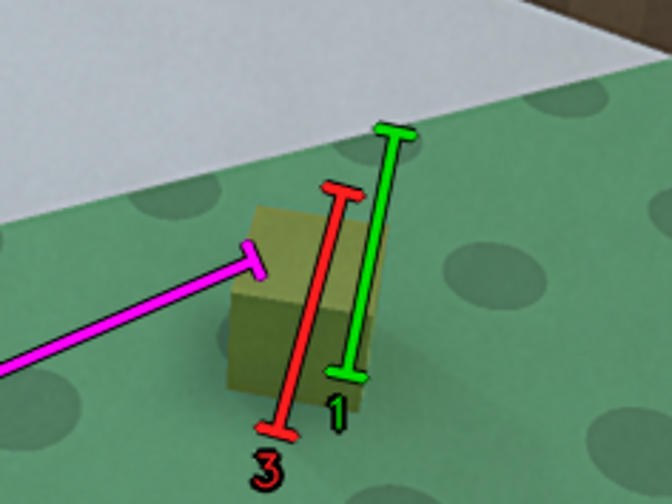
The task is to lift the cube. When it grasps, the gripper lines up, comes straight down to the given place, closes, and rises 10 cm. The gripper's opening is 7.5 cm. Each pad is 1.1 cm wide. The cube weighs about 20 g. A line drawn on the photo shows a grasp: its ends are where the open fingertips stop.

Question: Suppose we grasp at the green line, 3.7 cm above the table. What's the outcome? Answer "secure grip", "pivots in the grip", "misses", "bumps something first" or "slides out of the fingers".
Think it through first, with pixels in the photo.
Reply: Open fingertips: (346, 374) and (395, 132)
Way in: clear.
Between the pads: nothing. They close 0.8 cm short of it.
Answer: misses
